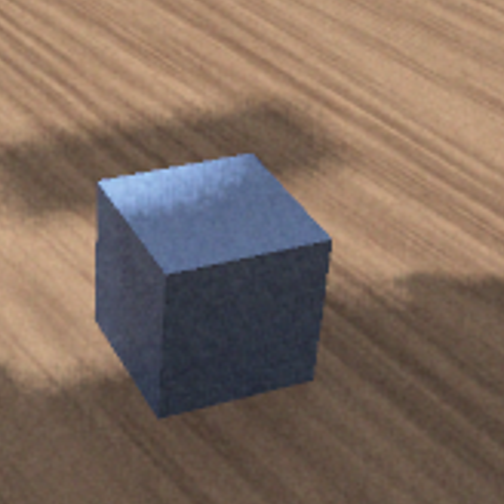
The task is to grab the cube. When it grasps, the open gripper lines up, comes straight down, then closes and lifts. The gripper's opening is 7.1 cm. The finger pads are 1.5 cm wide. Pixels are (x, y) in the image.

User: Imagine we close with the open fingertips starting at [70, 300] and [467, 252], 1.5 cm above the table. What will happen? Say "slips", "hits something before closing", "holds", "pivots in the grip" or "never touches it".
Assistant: holds
